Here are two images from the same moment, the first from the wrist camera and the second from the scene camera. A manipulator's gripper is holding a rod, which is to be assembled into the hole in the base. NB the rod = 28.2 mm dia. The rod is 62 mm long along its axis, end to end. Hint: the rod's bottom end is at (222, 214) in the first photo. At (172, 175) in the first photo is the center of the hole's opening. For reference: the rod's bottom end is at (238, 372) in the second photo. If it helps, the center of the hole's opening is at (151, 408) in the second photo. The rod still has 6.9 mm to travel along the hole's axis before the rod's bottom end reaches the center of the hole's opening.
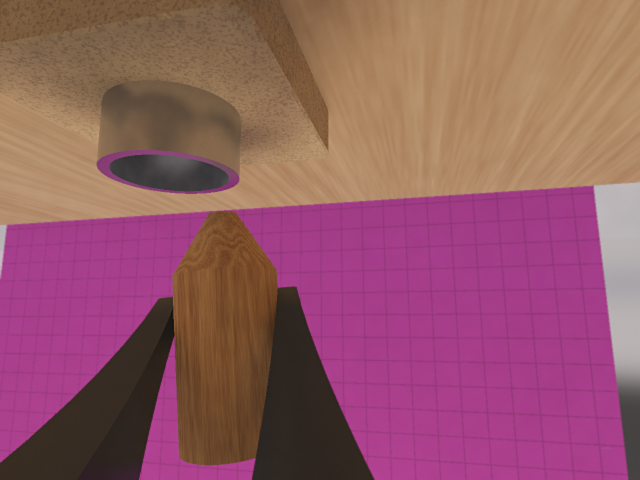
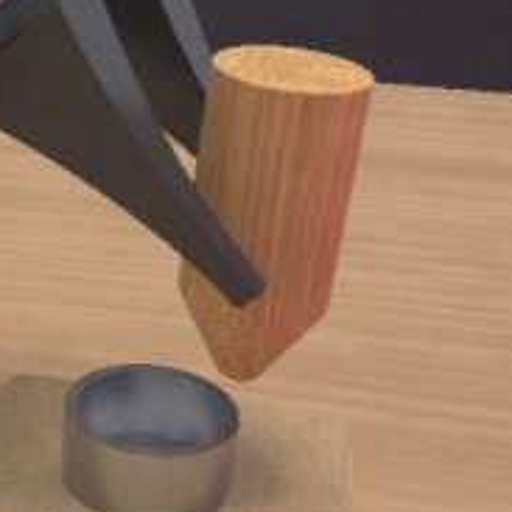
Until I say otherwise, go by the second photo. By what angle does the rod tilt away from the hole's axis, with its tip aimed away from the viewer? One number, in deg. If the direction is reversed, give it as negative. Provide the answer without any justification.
-4
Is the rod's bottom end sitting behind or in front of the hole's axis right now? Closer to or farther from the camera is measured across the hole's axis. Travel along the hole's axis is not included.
behind
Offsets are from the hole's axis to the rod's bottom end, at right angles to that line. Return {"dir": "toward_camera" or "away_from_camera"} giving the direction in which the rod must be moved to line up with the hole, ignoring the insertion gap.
{"dir": "toward_camera"}
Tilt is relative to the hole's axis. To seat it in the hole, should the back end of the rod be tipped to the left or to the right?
left
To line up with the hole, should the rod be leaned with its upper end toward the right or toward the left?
Its upper end should be leaned toward the left.
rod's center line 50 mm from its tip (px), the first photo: (232, 396)
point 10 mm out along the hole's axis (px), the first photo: (170, 213)
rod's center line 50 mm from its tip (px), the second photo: (281, 131)
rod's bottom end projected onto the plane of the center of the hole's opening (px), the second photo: (234, 402)
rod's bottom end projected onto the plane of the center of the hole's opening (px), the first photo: (223, 190)
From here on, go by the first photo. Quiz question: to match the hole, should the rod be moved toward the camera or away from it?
Toward it
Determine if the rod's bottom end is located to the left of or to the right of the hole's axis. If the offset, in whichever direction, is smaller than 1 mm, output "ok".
right
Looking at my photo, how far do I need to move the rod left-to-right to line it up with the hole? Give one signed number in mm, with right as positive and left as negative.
-13.4 mm
